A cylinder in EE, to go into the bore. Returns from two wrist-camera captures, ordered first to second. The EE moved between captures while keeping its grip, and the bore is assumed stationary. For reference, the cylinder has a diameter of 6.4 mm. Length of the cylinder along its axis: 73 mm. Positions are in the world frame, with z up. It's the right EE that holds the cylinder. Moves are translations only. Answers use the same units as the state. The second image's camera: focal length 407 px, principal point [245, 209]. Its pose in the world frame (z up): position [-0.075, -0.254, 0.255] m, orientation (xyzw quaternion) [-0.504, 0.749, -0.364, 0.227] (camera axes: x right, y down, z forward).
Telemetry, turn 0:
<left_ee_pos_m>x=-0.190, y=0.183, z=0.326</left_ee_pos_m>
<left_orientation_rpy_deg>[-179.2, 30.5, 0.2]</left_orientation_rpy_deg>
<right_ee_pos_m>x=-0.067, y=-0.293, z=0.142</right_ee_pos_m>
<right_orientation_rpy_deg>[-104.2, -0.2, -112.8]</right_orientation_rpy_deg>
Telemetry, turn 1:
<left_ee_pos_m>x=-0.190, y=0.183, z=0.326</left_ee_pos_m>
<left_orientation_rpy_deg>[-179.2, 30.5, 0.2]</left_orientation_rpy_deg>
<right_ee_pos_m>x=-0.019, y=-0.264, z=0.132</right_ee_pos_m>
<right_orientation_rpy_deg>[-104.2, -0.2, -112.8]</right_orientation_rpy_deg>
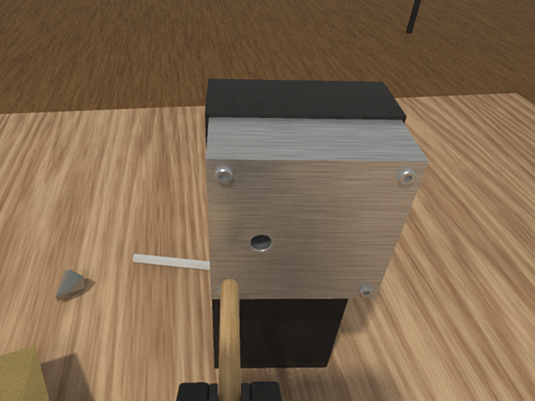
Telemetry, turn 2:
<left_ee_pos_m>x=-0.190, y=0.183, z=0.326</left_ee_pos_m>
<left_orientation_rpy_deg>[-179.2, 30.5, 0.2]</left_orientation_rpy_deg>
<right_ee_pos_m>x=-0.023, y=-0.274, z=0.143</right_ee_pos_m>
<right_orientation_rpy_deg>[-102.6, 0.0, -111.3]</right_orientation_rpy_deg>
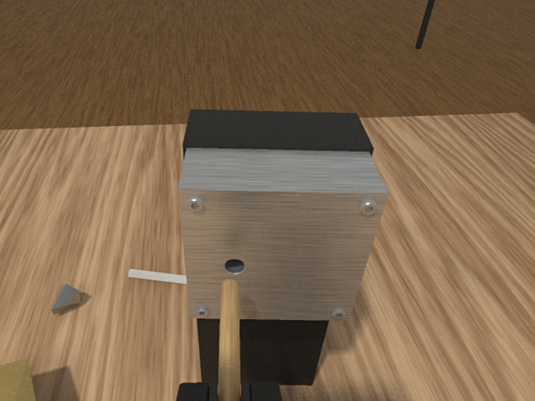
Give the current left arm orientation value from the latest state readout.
[-179.2, 30.5, 0.2]

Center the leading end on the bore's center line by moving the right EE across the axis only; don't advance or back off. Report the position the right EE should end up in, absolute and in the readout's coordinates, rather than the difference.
x=-0.024, y=-0.275, z=0.139

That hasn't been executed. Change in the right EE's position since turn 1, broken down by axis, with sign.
x=-0.004, y=-0.010, z=0.011
